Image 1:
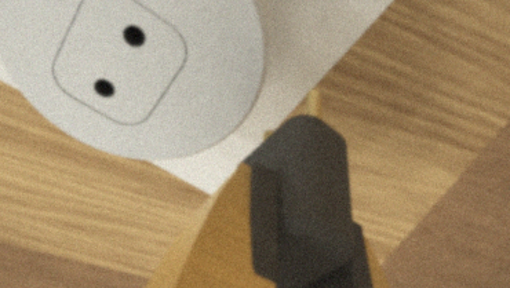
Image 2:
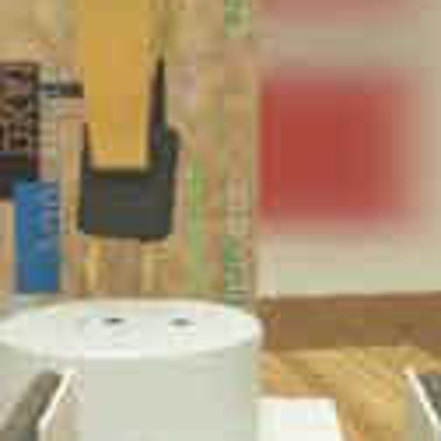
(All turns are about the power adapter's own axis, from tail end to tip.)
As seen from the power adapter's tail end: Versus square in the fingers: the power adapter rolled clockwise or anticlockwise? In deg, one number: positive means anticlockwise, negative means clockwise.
-3
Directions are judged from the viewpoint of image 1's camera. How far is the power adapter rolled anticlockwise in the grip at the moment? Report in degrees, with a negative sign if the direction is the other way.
-3
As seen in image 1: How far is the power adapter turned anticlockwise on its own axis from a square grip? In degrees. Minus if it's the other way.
-3
